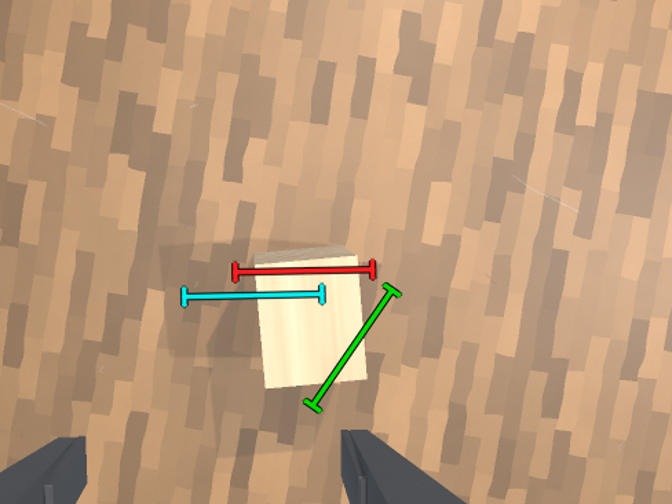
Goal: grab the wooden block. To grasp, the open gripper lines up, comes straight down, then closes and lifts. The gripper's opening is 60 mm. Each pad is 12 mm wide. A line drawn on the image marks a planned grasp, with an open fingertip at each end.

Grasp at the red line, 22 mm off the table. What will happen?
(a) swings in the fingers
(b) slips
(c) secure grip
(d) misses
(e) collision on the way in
c
